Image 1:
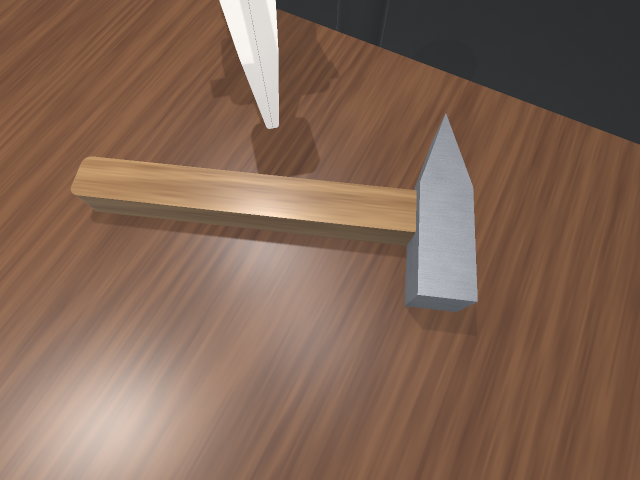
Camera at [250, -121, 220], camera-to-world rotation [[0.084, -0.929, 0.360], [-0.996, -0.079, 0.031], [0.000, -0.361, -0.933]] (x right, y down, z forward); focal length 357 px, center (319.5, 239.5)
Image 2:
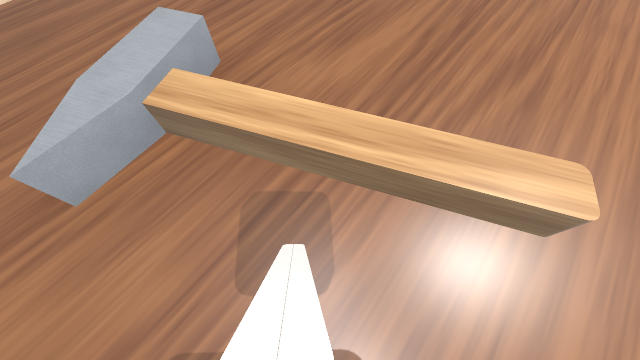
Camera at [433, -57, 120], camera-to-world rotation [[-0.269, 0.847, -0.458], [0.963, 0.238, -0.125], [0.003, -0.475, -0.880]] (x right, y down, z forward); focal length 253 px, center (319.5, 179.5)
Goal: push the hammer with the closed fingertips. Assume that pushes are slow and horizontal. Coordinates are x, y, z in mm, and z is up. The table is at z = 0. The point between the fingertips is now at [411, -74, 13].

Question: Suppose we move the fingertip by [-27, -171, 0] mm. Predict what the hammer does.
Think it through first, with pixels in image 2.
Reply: The push goes from [294, 247] to [14, 116].
In image 2, it goes mostly left.
The center of mass is at [165, 90].
The push's line passes below the center of mass.
Pushing left, below the center of mass, turns it clockwise.
Answer: It slides, and turns clockwise by about 40° (seen from above).
